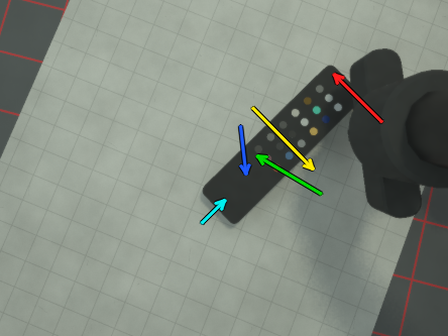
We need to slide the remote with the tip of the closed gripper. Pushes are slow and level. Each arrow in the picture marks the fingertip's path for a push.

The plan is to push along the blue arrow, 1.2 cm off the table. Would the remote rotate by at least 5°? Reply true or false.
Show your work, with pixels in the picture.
The push goes from [240, 126] to [246, 173].
In the picture, it goes mostly down.
The center of mass is at [281, 143].
The push's line passes left of the center of mass.
Pushing down, left of the center of mass, turns it counterclockwise.
Answer: true
